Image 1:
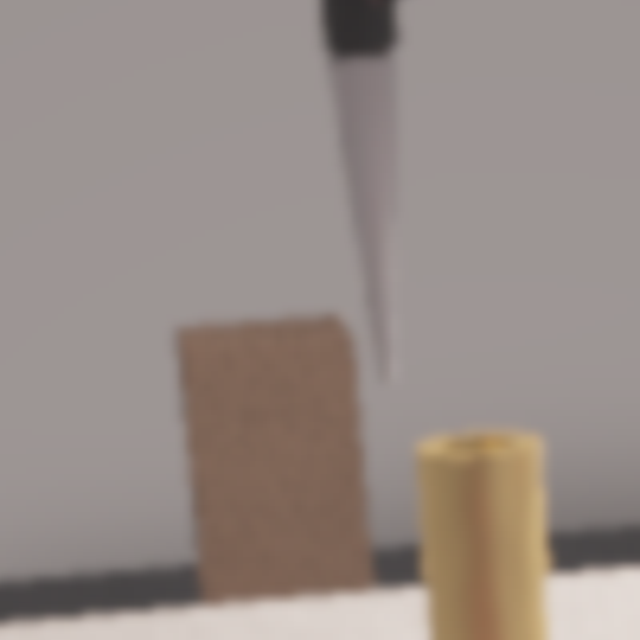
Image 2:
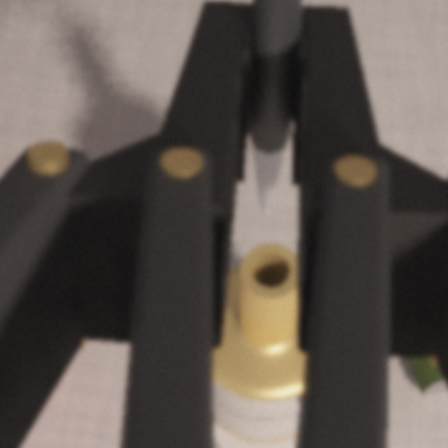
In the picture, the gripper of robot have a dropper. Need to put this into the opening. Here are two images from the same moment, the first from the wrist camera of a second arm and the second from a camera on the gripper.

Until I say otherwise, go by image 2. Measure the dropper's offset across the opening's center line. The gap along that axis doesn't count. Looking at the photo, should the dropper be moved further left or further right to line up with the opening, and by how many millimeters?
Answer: Further right, 1.9 mm
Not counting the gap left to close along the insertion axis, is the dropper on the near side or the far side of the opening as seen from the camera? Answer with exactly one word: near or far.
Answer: far
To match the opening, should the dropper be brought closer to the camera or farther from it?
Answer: Closer
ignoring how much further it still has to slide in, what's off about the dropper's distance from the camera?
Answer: it's too far
